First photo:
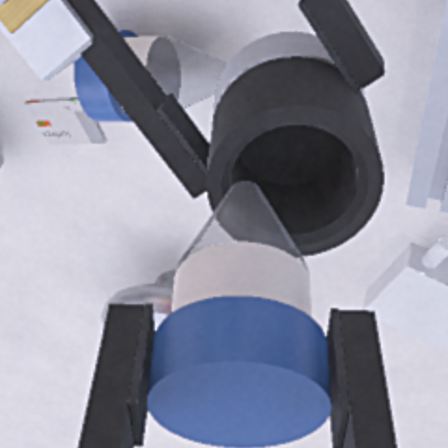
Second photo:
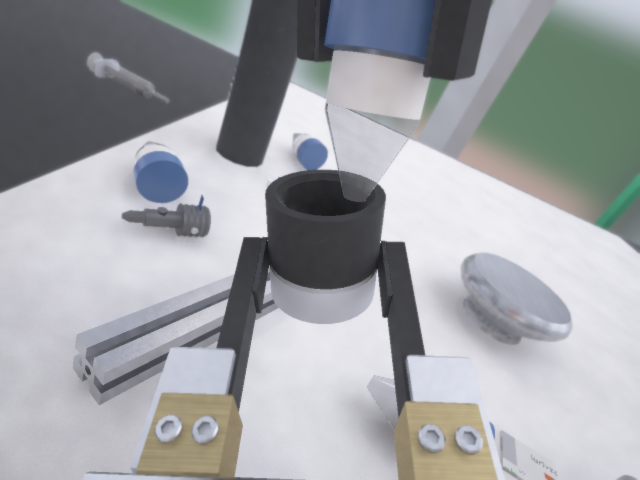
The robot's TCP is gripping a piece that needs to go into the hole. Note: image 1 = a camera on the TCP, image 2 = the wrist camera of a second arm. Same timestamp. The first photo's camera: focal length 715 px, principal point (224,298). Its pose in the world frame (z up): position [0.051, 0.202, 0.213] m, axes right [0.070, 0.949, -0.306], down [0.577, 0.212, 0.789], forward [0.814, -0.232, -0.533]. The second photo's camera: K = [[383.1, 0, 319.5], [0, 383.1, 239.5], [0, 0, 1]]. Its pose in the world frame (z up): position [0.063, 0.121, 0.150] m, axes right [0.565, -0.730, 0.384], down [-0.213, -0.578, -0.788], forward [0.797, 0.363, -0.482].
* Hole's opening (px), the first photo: (294,187)
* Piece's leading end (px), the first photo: (244,192)
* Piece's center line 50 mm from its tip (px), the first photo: (239,386)
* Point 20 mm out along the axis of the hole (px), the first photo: (298,240)
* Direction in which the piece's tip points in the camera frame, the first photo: [0.04, -0.80, 0.59]
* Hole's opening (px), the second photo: (325,192)
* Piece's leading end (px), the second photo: (354,198)
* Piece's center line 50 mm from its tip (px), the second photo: (390,20)
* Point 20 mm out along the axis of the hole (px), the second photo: (327,132)
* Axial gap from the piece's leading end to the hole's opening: 1.1 mm
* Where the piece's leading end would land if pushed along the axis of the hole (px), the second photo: (354,201)
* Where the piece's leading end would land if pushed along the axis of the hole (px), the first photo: (245,189)

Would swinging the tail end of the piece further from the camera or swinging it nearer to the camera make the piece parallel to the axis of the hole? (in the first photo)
Nearer
